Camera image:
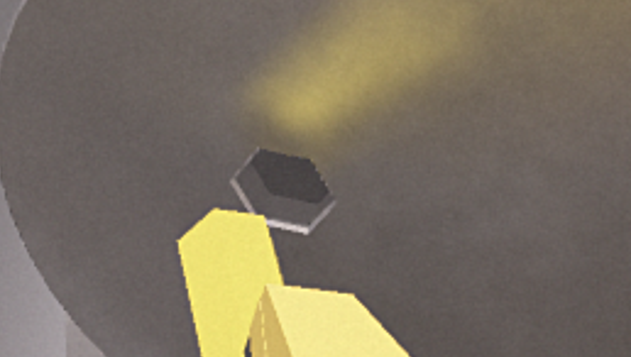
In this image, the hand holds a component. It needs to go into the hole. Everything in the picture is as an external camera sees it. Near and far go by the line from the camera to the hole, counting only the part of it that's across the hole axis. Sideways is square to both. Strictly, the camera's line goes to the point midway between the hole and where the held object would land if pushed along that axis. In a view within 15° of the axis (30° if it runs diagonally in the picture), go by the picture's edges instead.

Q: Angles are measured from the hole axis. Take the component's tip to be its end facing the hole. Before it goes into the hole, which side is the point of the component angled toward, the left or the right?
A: It's angled toward the left.
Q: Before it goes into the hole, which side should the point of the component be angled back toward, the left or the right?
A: It should be angled back toward the right.
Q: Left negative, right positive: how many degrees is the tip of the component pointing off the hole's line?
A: -23°
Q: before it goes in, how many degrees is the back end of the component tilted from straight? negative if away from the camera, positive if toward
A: +13°
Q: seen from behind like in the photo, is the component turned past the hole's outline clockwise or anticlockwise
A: clockwise
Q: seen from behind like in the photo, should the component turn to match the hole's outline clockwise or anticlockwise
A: anticlockwise
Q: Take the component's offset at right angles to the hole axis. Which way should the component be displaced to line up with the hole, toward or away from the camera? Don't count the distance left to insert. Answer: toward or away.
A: toward
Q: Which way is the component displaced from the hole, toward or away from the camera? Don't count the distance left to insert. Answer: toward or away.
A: away
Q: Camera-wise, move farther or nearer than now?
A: Nearer
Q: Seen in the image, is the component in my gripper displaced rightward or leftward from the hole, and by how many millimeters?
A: Leftward, 2.5 mm
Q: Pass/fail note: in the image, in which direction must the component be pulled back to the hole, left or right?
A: Right
